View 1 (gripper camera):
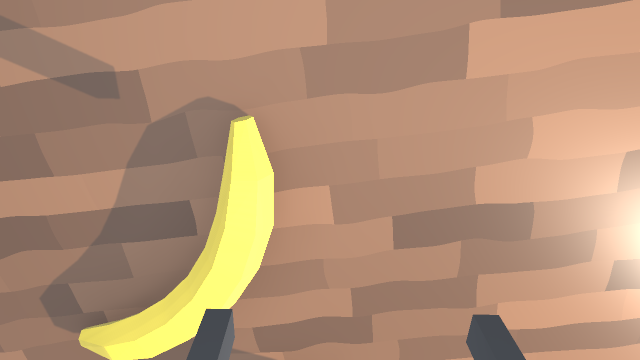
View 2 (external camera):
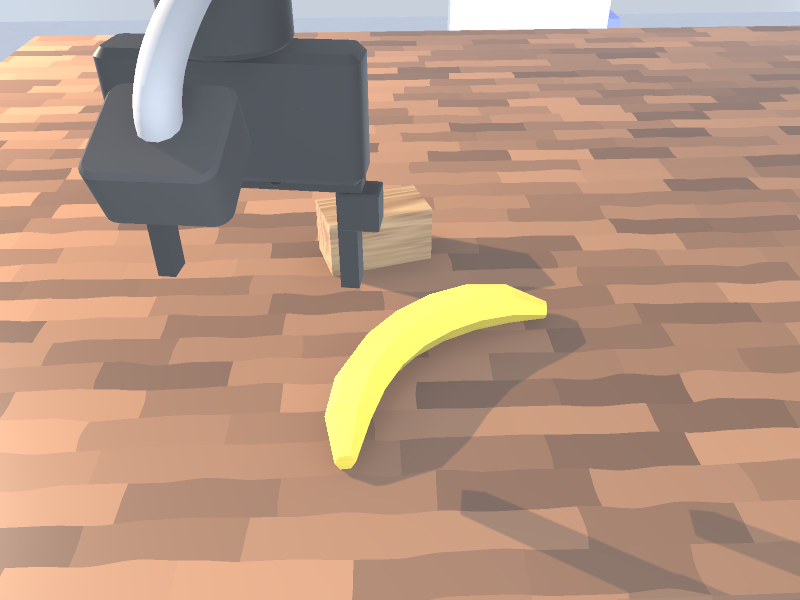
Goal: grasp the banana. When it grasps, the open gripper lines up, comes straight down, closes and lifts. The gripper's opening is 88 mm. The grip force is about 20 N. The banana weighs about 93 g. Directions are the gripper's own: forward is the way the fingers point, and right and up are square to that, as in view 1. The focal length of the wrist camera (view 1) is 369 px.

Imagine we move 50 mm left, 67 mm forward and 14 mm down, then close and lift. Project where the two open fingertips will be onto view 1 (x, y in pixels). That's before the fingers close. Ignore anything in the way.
(170, 247) and (330, 251)

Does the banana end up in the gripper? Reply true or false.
true
